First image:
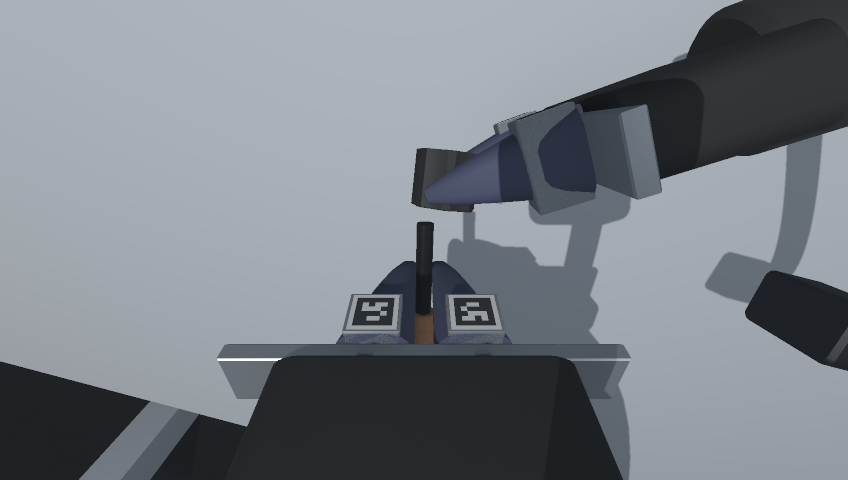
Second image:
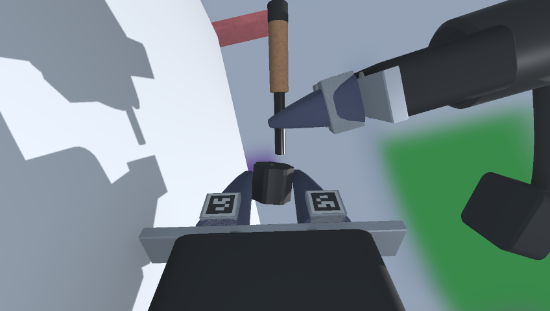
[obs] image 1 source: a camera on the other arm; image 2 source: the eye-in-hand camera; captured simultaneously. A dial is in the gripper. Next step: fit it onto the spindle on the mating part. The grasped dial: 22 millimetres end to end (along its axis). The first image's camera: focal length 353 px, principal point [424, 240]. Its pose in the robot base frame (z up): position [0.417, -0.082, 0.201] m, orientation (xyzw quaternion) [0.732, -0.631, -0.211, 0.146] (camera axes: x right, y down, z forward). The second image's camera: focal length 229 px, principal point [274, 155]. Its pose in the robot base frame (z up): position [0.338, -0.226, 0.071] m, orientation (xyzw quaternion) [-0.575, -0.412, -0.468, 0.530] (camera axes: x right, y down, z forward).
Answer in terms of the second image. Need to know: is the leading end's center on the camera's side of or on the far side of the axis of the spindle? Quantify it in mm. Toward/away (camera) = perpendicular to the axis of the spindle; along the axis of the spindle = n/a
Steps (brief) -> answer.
The second image: leading end at [273, 165], spindle at [280, 153]
The first image: leading end at [442, 207], spindle at [425, 223]
Let g be the gap along the axis, d the offset away from the second image's camera, and s the offset to the right in the second image
s ≈ -4.3 mm
In the second image it looks 7.1 mm out along the axis: 0.98 g - 0.2 d = 7.1
In the first image it looks 6.9 mm across the axis (right is positive): -1.0 d - 0.06 s = 6.9
Solving: g = 5.9 mm, d = -6.6 mm
So: Camera's side, 6.6 mm
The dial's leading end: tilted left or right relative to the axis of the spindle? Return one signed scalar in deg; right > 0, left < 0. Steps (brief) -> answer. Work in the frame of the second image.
Leading end at [273, 165]
20 mm back along its center line: [270, 194]
If it were straight, that would be at [274, 194]
The difference has a component of 3.6 px left
At about 1.52 px/mm, that's 3.6 / 1.52 = 2.4 mm
Its tail end leans asin(2.4 / 20) = 7° that way, so its leading end points right
So: 7
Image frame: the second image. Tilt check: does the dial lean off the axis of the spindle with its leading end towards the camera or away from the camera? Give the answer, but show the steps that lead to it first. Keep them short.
Leading end at [273, 165]
20 mm back along its center line: [270, 194]
If it were straight, that would be at [274, 194]
The difference has a component of 0.9 px towards the camera
At about 0.57 px/mm, that's 0.9 / 0.57 = 1.6 mm
Its tail end leans asin(1.6 / 20) = 5° that way, so its leading end points away from the camera
So: Away
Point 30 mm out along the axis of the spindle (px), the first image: [427, 146]
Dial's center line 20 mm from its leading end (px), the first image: [448, 157]
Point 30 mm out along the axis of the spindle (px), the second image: [281, 196]
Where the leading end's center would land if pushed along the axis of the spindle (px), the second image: [273, 156]
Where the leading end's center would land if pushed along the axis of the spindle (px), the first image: [442, 221]
